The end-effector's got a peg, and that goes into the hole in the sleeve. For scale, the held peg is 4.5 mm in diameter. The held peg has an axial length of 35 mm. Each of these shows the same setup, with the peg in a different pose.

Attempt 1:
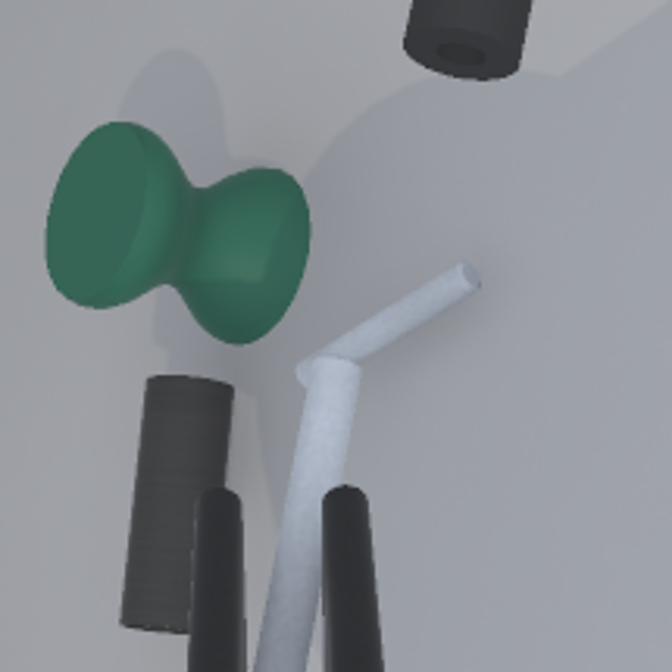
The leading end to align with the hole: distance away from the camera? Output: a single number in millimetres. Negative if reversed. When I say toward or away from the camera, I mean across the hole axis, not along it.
-7.7
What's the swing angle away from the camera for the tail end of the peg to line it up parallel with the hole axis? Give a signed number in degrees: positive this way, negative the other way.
1
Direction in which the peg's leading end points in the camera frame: [0.20, -0.92, 0.33]

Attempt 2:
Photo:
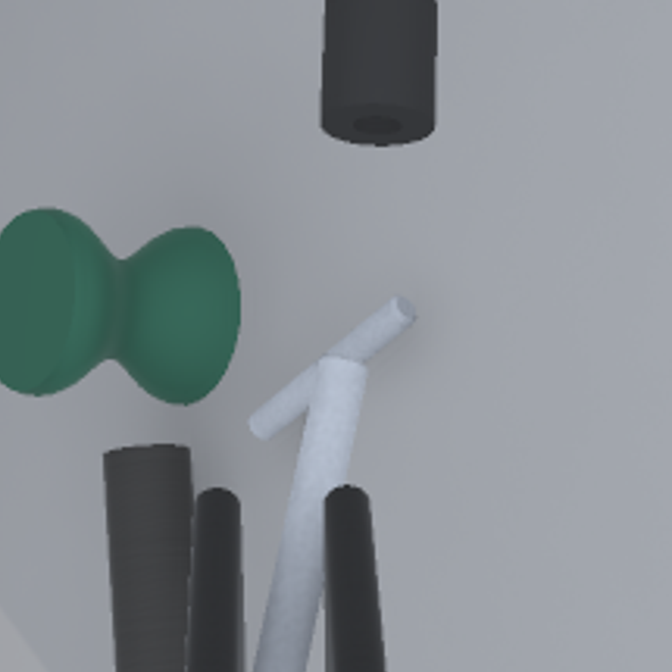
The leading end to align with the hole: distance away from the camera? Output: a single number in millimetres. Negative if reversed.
-0.1
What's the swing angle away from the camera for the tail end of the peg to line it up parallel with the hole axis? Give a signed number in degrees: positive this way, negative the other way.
0
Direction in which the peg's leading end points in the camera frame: [0.22, -0.93, 0.30]

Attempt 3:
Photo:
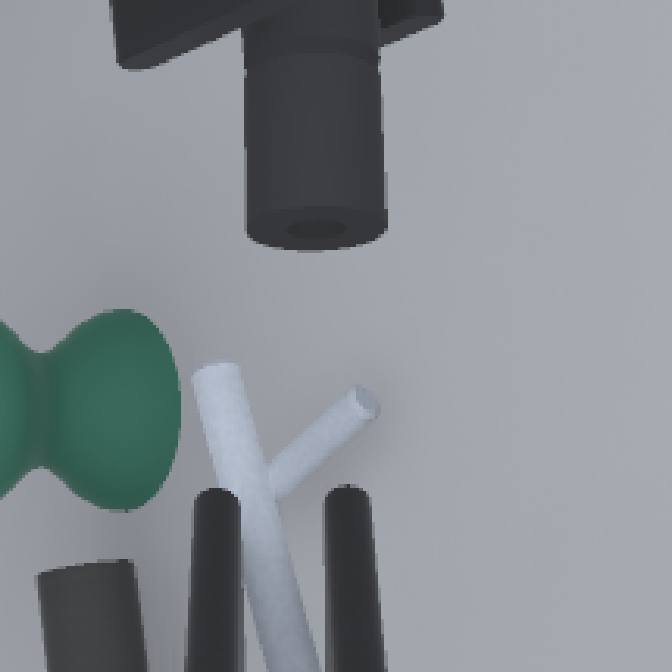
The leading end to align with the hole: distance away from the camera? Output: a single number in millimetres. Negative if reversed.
-31.3
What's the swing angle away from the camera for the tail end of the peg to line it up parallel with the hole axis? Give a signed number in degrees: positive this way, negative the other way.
6
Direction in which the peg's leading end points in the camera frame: [-0.25, -0.88, 0.41]

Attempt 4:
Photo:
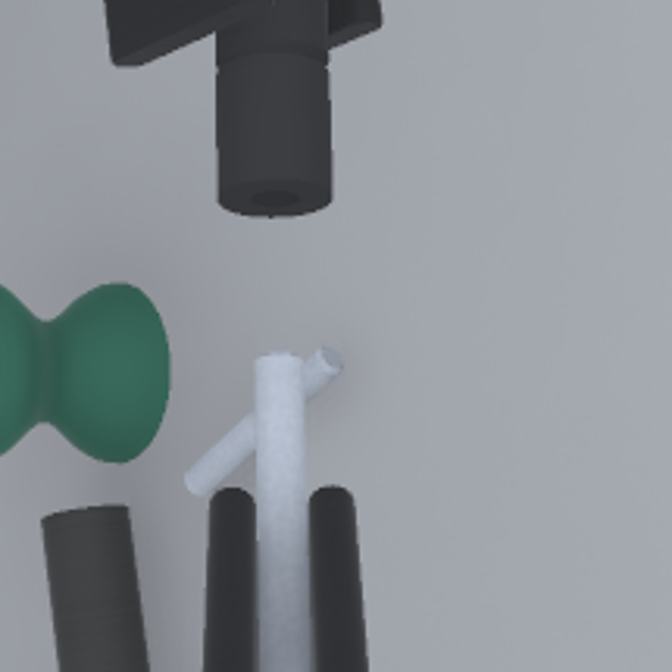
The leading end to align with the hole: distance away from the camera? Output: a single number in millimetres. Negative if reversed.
0.0
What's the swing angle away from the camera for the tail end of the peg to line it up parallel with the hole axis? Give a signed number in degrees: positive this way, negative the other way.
0
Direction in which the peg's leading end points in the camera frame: [-0.02, -0.95, 0.32]

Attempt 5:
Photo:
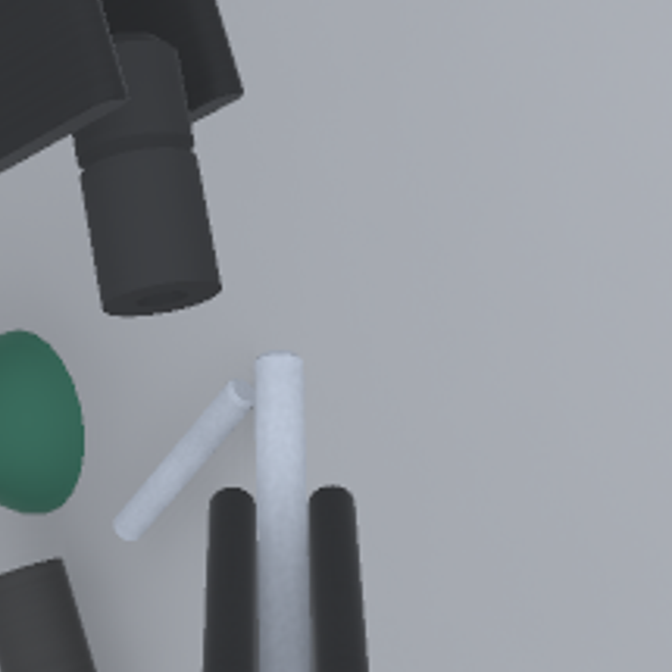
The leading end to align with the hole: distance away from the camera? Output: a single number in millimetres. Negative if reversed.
-4.4
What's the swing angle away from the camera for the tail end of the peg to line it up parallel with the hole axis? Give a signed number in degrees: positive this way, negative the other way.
3
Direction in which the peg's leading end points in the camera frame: [-0.02, -0.95, 0.32]
